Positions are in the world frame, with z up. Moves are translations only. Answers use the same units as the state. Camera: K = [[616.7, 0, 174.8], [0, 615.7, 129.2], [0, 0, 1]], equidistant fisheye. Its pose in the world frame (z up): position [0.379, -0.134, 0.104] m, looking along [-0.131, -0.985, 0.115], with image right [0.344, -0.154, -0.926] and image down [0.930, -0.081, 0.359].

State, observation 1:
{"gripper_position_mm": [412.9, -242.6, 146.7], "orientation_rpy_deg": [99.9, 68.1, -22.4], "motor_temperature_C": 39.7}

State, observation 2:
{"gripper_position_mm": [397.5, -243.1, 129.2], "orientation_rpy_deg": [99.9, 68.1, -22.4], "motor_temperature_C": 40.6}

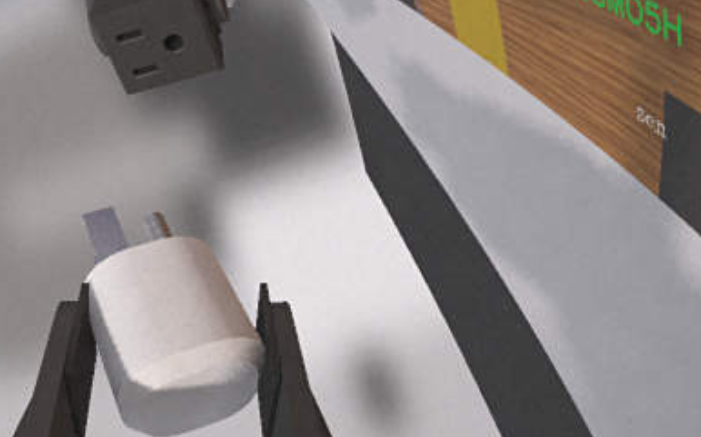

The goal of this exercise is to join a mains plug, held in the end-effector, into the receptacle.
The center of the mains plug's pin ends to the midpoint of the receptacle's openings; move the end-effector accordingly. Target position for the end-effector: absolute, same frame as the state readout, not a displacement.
[352.4, -287.6, 115.2]

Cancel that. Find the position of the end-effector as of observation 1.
[412.9, -242.6, 146.7]
